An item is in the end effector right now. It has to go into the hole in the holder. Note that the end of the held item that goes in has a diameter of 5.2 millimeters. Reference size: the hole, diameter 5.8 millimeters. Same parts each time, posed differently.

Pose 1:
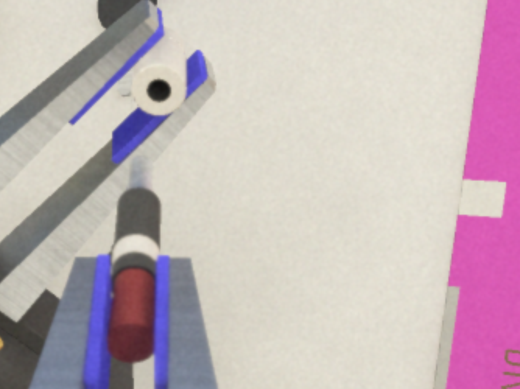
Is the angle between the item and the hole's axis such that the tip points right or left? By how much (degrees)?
0°
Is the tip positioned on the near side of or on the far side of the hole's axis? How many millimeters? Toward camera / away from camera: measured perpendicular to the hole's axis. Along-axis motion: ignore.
far side, 4 mm
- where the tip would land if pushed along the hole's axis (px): (144, 105)
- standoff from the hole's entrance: 29 mm

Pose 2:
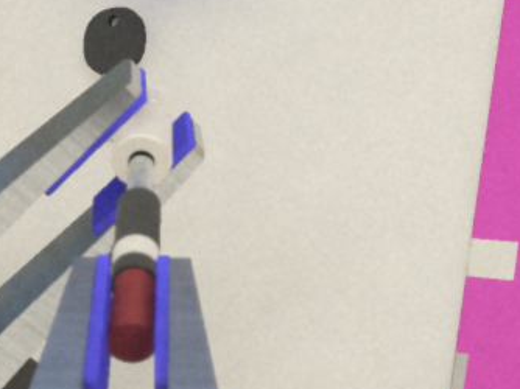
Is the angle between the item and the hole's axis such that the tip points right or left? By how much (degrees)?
0°
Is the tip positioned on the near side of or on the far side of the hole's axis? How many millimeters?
0 mm
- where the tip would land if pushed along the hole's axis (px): (141, 162)
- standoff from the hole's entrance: 2 mm

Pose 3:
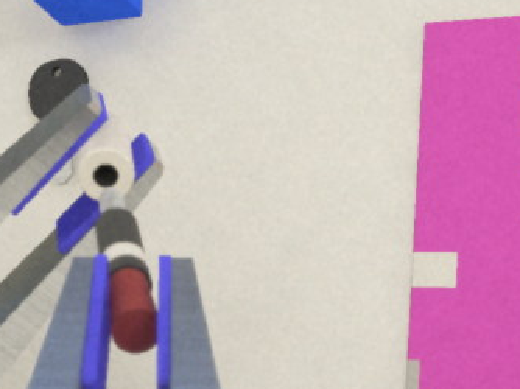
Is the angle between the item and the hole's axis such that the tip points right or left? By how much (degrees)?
left, 2°
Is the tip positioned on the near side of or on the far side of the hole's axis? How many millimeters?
far side, 1 mm
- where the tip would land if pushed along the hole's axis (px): (109, 180)
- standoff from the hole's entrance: 9 mm

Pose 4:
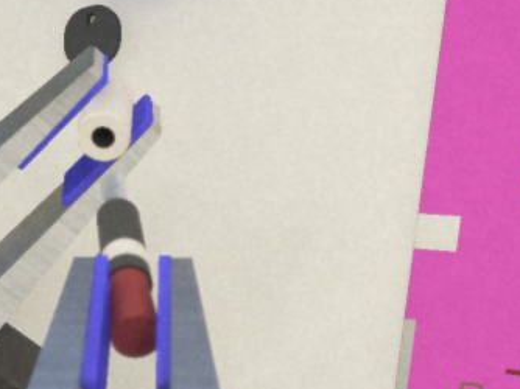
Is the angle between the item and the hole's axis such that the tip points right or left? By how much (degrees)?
left, 6°
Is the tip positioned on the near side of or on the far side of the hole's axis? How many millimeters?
near side, 3 mm
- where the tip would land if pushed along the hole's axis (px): (118, 127)
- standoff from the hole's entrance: 26 mm

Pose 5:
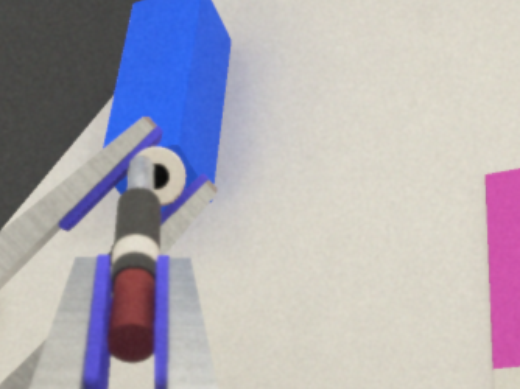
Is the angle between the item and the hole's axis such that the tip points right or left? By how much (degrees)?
0°
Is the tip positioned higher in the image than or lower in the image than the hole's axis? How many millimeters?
higher, 2 mm
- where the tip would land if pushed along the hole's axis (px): (142, 167)
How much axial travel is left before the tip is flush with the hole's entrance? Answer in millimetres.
Hard to tell from nearly end-on: about 2 to 24 mm. A side view would settle it.
